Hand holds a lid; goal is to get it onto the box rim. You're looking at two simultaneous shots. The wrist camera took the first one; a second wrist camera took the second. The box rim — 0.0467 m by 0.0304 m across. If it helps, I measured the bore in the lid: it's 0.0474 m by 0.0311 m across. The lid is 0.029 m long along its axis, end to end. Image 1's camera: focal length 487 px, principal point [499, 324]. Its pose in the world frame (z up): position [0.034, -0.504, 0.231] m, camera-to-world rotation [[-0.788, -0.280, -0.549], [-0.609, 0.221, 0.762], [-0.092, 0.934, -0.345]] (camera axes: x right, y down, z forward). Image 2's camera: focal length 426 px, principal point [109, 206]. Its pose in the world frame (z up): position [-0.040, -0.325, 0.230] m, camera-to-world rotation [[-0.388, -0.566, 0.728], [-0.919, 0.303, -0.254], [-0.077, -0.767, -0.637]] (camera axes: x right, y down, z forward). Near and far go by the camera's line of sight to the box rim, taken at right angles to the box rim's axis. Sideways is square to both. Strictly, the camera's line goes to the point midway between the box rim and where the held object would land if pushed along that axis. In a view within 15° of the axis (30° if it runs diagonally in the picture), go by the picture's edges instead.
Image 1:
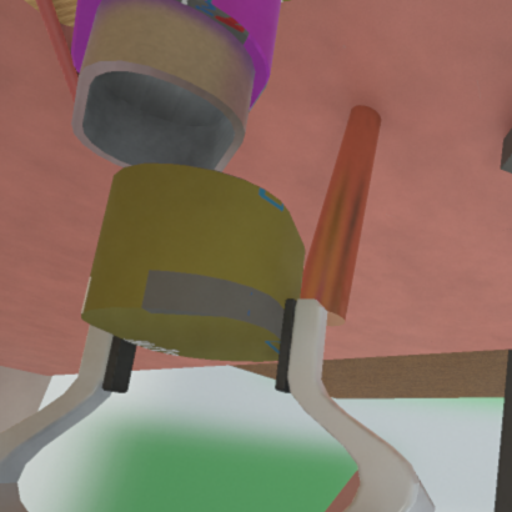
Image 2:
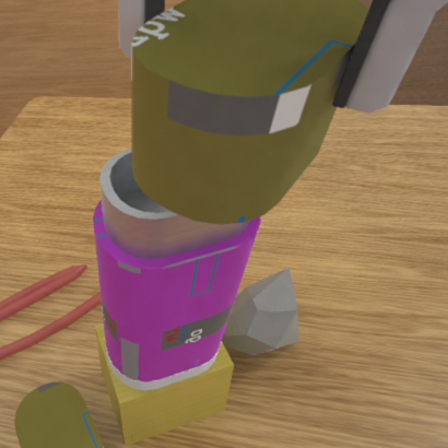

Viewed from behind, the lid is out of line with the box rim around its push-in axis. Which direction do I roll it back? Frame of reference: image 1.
Clockwise
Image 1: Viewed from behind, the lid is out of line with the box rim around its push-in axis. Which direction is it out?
Counterclockwise
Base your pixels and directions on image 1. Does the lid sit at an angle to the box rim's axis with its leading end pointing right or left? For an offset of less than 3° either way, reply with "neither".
neither
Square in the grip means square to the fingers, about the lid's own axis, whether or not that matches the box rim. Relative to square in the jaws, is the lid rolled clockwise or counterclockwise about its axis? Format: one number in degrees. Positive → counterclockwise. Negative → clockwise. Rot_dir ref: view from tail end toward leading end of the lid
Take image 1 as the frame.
-11
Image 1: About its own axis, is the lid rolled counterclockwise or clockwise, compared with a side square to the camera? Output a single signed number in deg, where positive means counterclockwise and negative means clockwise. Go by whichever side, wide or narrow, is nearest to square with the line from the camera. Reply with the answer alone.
+21
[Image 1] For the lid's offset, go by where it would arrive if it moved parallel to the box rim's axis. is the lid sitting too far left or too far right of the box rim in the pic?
too far right
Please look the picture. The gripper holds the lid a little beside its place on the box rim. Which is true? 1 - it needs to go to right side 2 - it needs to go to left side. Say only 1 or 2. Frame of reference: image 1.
2
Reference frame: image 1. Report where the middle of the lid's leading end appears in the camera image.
[223, 223]
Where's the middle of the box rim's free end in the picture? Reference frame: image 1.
[159, 133]
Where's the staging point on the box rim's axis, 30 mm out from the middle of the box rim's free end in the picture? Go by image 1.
[134, 252]
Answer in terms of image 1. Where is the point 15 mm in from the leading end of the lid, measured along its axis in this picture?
[213, 282]
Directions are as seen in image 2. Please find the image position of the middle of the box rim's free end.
[180, 171]
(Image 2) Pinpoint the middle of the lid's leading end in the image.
[228, 148]
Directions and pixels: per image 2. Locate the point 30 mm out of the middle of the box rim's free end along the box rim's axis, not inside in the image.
[191, 77]
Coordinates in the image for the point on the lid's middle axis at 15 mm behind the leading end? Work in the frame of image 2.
[240, 91]
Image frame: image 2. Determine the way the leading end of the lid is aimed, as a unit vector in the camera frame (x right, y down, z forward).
[0.04, 0.69, 0.73]
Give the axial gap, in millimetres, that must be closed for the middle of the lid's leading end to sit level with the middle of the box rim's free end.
19.1 mm
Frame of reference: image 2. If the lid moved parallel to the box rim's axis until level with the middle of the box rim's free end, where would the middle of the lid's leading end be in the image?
[216, 204]
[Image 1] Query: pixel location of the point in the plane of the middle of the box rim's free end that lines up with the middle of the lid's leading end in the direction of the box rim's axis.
[234, 153]
